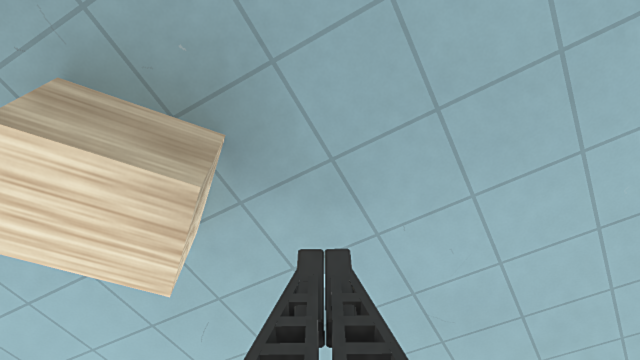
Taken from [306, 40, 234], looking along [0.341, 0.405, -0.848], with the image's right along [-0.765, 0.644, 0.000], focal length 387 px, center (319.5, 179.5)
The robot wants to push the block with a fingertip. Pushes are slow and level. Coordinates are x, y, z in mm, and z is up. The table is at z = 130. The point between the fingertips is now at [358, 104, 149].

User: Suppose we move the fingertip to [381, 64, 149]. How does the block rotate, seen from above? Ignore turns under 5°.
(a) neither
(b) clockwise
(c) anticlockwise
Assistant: a

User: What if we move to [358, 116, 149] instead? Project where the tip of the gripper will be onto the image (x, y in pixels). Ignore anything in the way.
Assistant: [349, 283]
